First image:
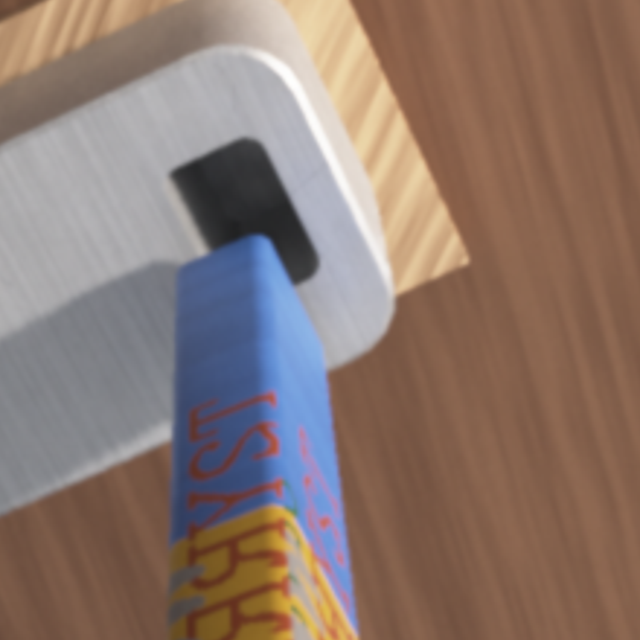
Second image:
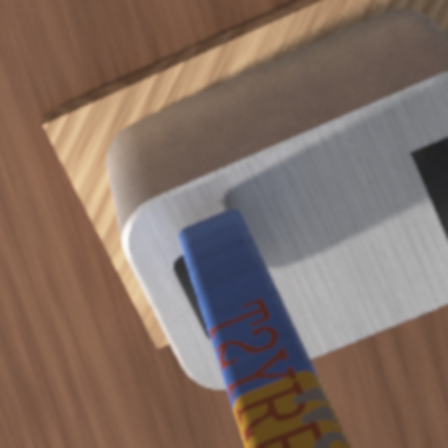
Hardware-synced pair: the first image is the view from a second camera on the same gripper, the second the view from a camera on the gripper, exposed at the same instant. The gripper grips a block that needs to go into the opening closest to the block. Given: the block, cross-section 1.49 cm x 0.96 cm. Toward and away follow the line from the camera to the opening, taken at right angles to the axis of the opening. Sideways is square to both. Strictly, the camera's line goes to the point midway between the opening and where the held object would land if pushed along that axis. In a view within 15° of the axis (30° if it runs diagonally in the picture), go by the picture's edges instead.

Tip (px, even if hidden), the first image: [249, 310]
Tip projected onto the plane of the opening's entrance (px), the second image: [220, 246]

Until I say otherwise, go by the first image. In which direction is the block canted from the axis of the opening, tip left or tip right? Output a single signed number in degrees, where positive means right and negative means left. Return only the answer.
-1

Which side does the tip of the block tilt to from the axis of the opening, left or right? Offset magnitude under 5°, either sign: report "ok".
ok

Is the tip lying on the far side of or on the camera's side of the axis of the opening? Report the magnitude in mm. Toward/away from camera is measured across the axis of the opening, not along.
7.1 mm to the far side
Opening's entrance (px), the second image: [222, 290]
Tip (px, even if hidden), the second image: [225, 261]
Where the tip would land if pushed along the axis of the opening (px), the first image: [249, 293]

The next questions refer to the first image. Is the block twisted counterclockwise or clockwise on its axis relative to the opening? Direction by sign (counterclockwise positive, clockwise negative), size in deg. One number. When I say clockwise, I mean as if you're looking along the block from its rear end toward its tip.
-1

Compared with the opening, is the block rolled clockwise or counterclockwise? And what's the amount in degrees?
1° clockwise
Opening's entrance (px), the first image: [242, 224]
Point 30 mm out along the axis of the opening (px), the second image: [265, 415]
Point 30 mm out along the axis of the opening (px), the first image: [242, 345]

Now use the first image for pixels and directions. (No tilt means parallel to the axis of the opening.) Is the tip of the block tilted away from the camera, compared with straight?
No

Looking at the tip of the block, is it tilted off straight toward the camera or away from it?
Toward
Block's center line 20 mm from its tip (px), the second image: [251, 326]
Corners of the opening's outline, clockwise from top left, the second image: [168, 260], [234, 232], [276, 319], [211, 346]
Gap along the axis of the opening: 4.3 mm
